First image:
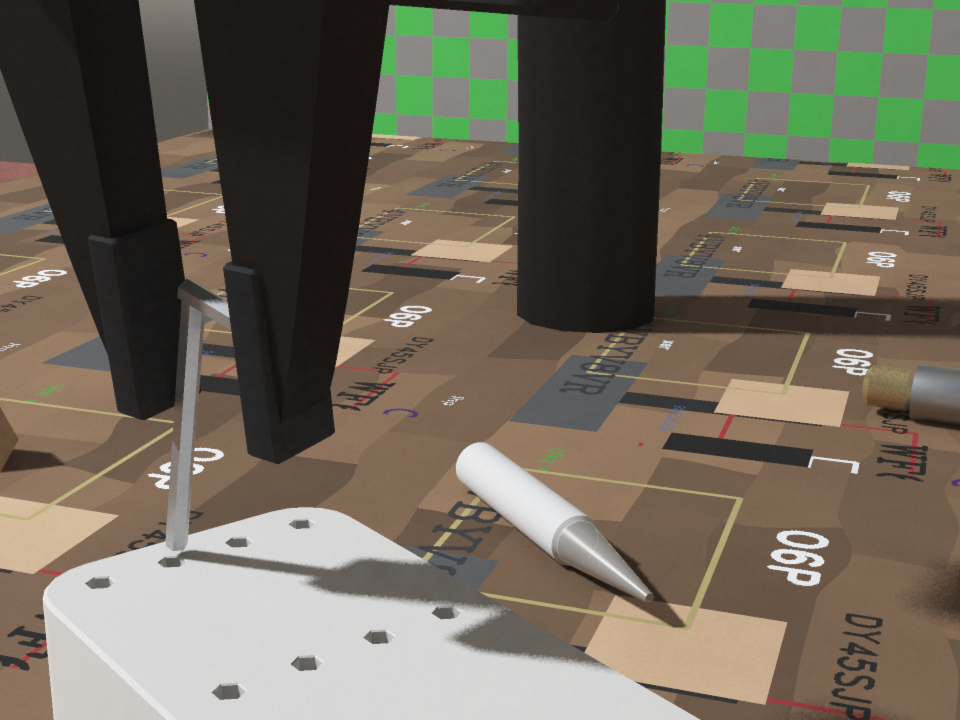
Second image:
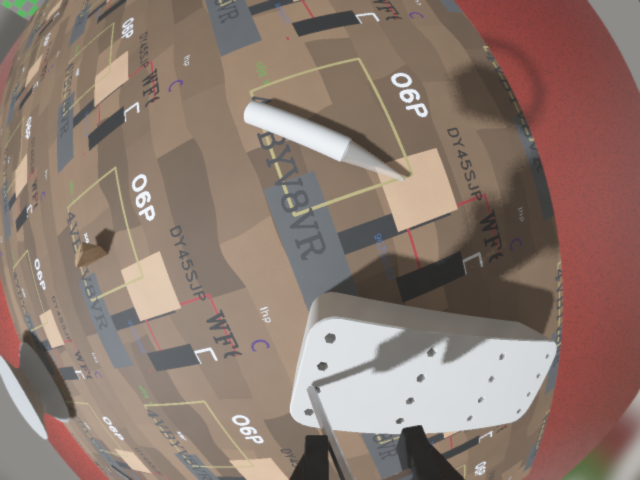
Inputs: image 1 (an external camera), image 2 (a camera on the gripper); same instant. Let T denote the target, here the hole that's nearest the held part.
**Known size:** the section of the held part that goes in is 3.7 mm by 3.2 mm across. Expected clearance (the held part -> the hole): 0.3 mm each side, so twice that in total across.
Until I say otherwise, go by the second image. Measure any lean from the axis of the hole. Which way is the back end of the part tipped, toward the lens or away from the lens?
Away from the lens

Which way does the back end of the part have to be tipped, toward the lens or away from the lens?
Toward the lens

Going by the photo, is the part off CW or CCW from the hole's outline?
It's off 14° CCW.

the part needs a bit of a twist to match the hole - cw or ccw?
cw

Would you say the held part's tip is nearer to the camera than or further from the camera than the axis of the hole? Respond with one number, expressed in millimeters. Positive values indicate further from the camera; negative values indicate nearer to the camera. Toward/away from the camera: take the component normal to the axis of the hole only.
-2.4

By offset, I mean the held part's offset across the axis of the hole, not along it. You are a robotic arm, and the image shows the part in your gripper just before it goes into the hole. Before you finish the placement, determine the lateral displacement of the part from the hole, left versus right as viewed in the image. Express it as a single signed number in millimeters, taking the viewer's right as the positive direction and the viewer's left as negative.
-1.9 mm

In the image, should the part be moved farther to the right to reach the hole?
Yes

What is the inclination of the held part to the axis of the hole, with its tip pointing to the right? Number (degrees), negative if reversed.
-15

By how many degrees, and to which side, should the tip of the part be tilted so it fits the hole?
15° to the right

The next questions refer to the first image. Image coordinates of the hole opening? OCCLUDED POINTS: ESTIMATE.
x=172, y=561

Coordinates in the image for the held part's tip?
x=176, y=545

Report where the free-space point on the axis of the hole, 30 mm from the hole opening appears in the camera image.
x=161, y=388

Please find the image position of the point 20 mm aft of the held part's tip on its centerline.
x=183, y=446

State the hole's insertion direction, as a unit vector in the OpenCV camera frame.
[-0.01, 0.95, 0.30]

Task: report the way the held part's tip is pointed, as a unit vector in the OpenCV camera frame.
[-0.16, 0.85, 0.50]

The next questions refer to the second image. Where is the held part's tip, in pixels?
x=310, y=388

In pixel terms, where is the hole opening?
x=315, y=391

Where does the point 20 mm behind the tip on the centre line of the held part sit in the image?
x=324, y=425

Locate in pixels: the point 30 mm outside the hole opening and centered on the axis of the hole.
x=314, y=446

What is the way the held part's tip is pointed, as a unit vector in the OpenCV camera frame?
[-0.24, -0.15, 0.96]

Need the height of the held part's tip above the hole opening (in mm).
1.4

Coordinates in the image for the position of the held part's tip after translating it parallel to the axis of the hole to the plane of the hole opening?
x=311, y=386

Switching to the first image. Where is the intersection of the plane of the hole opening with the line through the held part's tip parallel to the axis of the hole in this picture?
x=176, y=553

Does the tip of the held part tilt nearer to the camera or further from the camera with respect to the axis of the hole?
Further
